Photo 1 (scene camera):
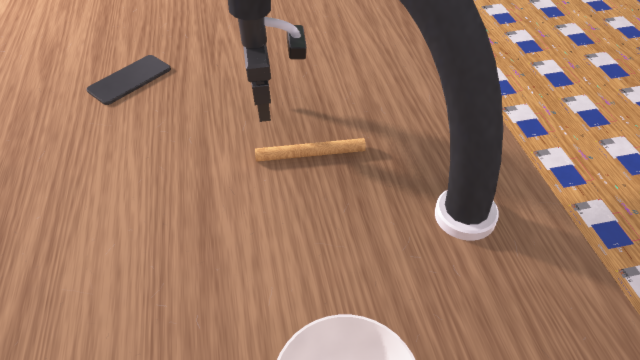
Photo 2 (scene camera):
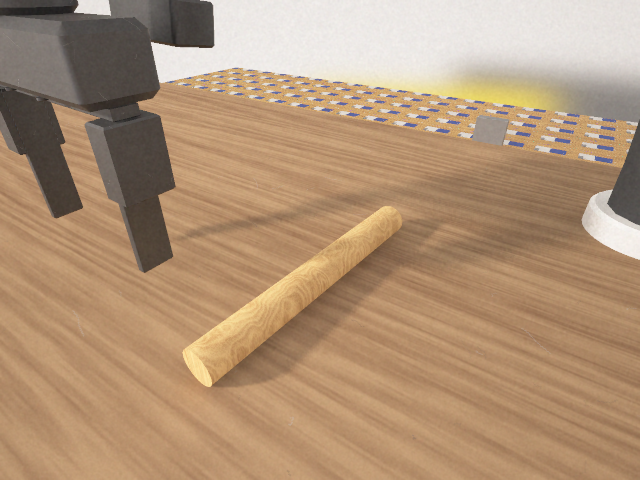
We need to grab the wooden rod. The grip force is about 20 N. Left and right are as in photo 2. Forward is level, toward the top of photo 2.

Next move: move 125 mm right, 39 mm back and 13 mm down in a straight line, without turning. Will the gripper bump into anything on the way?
No
